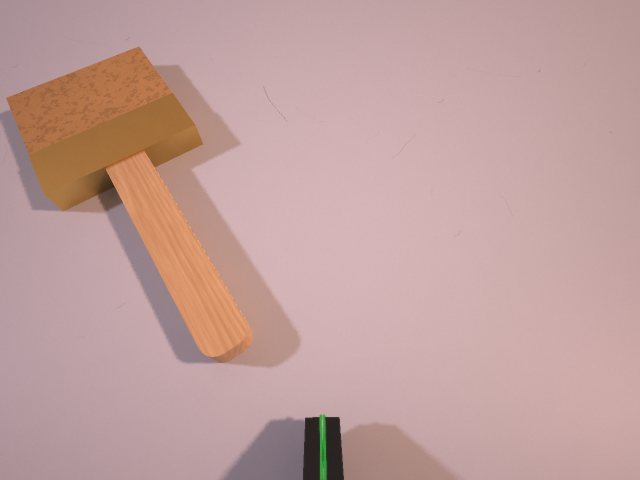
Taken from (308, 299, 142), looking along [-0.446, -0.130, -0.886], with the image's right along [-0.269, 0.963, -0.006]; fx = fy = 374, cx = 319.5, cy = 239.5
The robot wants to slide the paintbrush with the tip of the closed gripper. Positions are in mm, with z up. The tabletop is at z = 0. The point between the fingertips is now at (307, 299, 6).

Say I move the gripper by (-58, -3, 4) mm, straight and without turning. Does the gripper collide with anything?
No

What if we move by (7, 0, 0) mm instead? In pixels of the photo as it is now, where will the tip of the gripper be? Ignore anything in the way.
(316, 457)

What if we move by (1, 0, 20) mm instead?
(321, 434)

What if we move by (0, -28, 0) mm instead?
(242, 406)
